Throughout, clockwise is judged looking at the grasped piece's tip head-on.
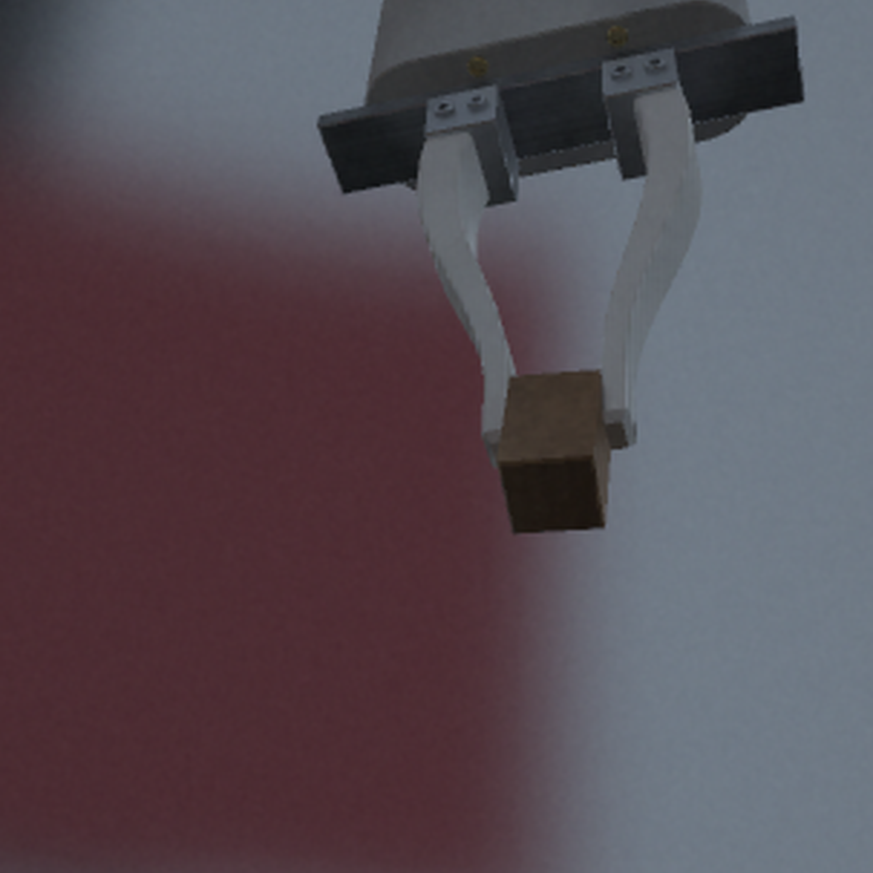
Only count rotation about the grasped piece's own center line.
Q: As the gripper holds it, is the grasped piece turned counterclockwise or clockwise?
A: clockwise
